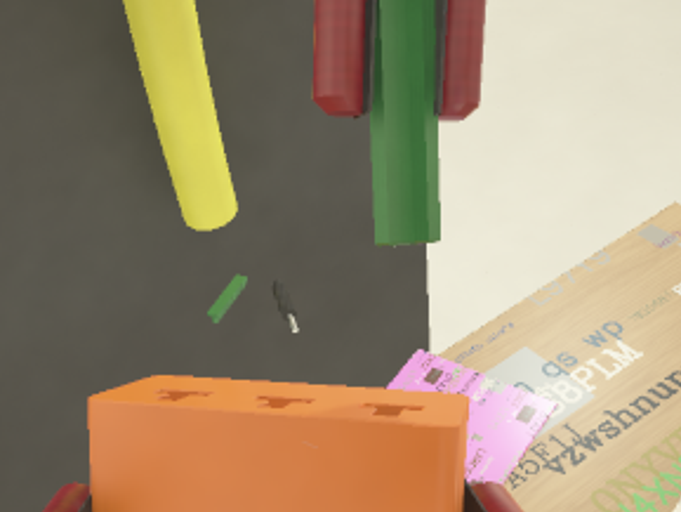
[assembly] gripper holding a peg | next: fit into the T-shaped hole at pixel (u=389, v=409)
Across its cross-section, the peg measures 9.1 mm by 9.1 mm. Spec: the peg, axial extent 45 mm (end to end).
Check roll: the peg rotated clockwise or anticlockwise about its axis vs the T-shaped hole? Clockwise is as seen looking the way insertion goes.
clockwise

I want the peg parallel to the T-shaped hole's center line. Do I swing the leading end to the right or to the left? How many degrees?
left, 5°

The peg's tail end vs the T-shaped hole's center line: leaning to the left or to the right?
left

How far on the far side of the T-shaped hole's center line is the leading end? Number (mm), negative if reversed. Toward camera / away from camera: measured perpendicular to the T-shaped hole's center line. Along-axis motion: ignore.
8.7

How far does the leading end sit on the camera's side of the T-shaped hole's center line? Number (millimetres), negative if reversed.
-8.7
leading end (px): (401, 244)
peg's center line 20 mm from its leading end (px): (396, 117)
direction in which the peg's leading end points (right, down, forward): [0.07, 0.98, 0.17]
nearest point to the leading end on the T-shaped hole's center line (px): (396, 243)
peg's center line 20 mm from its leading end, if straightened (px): (406, 117)
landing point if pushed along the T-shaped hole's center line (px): (394, 400)
